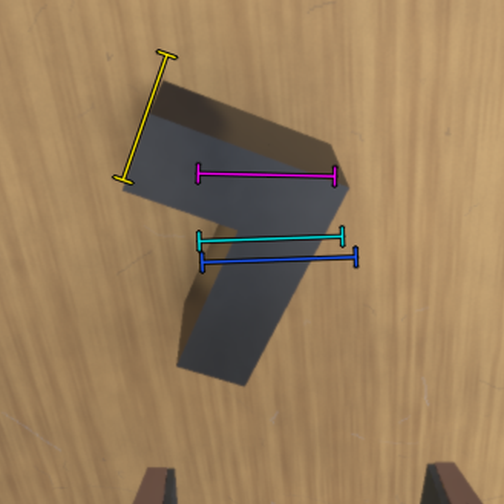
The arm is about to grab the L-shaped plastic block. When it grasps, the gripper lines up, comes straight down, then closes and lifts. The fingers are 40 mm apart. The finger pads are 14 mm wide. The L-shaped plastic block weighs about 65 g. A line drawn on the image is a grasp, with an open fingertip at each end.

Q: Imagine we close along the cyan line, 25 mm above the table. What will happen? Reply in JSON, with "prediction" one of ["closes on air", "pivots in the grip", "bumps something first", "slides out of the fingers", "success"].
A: {"prediction": "success"}
